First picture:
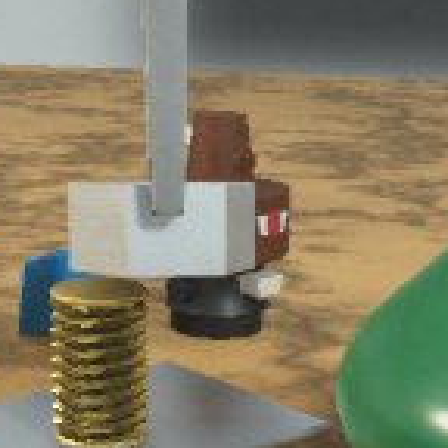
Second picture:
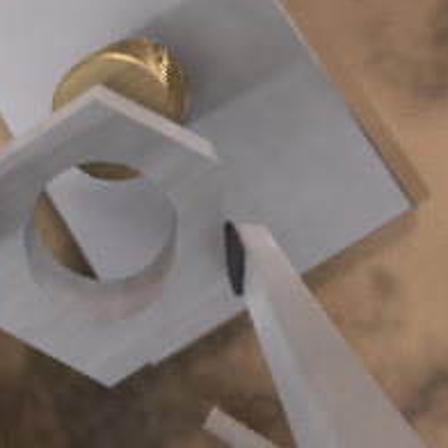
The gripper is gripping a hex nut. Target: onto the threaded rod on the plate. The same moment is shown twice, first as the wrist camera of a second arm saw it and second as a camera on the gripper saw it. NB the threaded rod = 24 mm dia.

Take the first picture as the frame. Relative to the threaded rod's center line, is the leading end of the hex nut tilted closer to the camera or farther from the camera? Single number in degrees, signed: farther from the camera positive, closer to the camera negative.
-8

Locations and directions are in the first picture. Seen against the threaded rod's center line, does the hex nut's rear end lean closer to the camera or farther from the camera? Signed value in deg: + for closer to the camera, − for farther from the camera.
-8

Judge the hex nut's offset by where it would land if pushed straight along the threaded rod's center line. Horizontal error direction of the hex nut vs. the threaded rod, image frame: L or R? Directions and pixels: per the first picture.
R

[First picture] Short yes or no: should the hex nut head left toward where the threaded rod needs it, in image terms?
Yes
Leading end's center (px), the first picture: (164, 269)
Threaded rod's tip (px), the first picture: (99, 288)
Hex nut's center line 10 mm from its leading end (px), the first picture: (163, 227)
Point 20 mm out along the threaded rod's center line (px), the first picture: (97, 204)
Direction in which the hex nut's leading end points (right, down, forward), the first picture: [0.00, 0.98, 0.20]
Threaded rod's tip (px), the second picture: (111, 117)
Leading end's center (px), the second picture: (104, 209)
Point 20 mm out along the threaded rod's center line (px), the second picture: (92, 135)
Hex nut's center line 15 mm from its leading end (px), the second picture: (103, 232)
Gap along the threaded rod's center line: 4.5 mm
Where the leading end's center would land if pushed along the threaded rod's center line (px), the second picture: (108, 203)
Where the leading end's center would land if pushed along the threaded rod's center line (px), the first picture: (164, 287)

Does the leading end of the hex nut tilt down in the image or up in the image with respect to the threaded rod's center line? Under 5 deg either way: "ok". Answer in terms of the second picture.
ok
